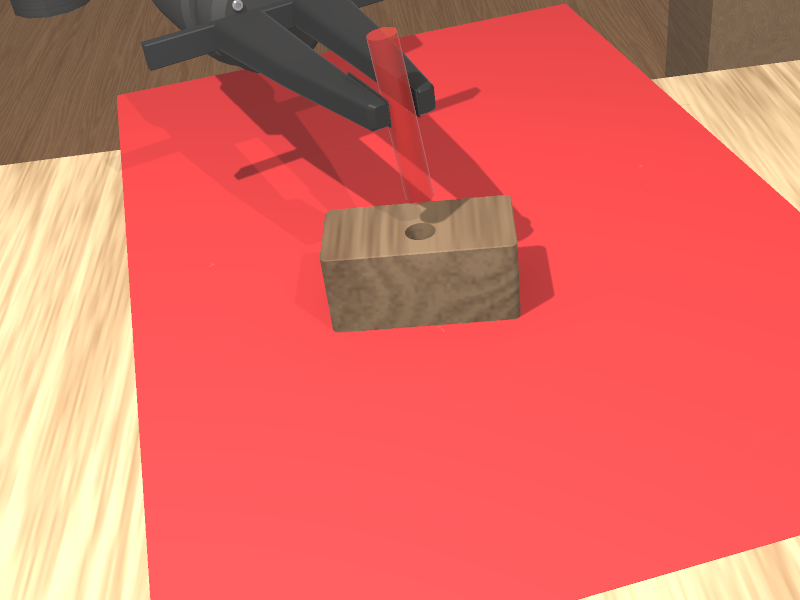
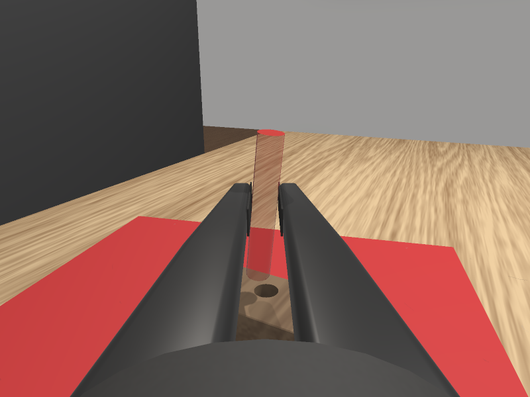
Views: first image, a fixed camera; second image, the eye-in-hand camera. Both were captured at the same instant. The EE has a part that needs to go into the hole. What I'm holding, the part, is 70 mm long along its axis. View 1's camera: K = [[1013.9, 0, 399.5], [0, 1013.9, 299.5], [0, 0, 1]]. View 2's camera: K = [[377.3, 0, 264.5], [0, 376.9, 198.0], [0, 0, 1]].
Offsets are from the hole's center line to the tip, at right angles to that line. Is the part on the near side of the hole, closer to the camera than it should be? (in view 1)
No
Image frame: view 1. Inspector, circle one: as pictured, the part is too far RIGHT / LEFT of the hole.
Right
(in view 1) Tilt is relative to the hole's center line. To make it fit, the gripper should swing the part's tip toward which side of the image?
Left
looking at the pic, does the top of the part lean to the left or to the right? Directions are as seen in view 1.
left
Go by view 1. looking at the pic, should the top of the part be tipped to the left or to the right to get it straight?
right
